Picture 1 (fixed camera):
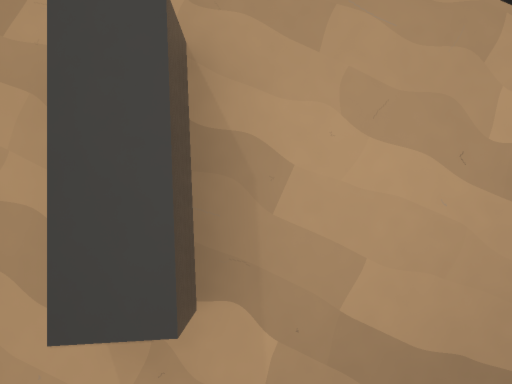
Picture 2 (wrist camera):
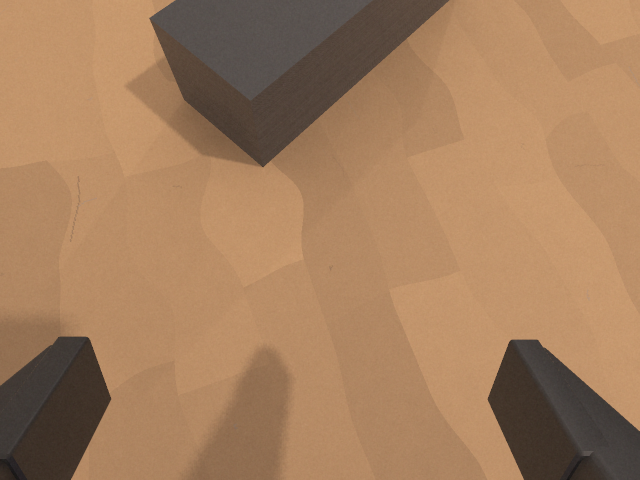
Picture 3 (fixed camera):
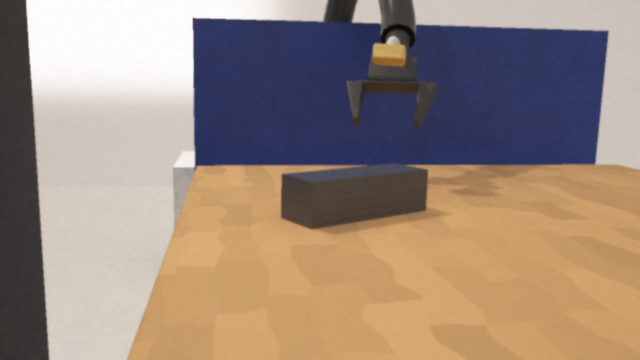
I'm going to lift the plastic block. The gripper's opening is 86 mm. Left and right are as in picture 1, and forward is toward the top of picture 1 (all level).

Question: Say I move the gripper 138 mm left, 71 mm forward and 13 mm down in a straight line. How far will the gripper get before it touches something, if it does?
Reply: All the way
